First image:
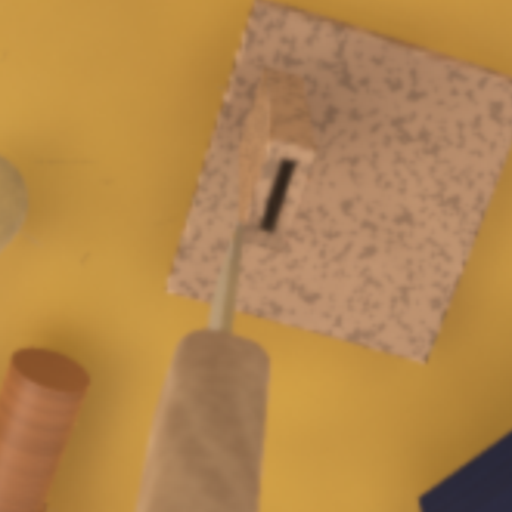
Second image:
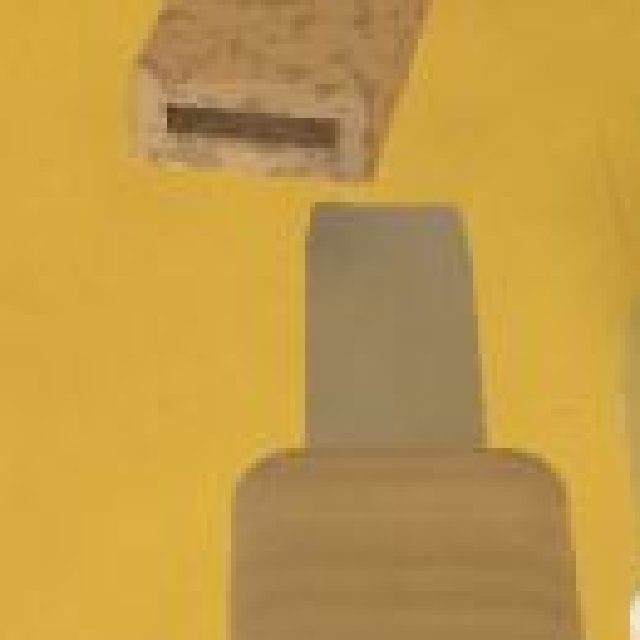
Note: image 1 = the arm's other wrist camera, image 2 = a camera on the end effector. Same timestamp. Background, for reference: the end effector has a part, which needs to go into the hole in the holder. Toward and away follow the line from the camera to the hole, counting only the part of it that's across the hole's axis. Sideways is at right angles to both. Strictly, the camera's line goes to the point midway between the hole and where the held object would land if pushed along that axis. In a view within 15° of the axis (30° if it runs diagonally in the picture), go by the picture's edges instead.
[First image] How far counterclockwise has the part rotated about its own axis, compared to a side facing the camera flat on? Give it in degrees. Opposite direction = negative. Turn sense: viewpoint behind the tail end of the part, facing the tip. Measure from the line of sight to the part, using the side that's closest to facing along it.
-9

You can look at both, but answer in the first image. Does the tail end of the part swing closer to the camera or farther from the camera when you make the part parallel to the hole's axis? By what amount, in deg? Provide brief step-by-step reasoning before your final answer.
Tip at (230, 249)
50 mm back along its center line: (205, 427)
If it were straight, that would be at (228, 375)
The difference has a component of 54.1 px farther from the camera
At about 6.3 px/mm, that's 54.1 / 6.3 = 8.6 mm
Its tail end leans asin(8.6 / 50) = 10° that way, so its tip points closer to the camera
So: 10° closer

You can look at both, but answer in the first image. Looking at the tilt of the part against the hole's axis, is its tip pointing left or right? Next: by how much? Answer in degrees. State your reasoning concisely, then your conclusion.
Tip at (230, 249)
50 mm back along its center line: (205, 427)
If it were straight, that would be at (228, 375)
The difference has a component of 25.6 px left
At about 7.11 px/mm, that's 25.6 / 7.11 = 3.6 mm
Its tail end leans asin(3.6 / 50) = 4° that way, so its tip points right
So: 4° right

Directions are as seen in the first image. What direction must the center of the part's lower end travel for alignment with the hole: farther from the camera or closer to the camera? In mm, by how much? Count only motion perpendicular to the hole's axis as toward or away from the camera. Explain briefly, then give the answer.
The first image: tip at (230, 249), hole at (277, 197)
The second image: tip at (385, 208), hole at (250, 130)
Let g be the gap along the axis, d the offset away from the first image's camera, and s the offset to the right in the first image
s ≈ -8.3 mm
In the first image it looks 8.3 mm out along the axis: 0.32 g + 0.95 d + 0.05 s = 8.3
In the second image it looks 1.4 mm out along the axis: 0.52 g - 0.54 d - 0.67 s = 1.4
Solving: g = 1.1 mm, d = 8.8 mm
So: 8.8 mm closer
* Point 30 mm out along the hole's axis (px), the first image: (282, 259)
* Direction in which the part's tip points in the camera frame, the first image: [0.07, -0.63, 0.77]
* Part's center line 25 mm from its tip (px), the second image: (393, 387)
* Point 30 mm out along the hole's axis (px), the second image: (167, 334)
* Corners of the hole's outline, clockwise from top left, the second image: (165, 107), (335, 124), (335, 153), (166, 136)
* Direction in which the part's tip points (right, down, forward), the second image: [-0.07, -0.63, 0.77]
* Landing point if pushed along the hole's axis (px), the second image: (387, 200)
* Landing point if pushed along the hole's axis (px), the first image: (230, 246)
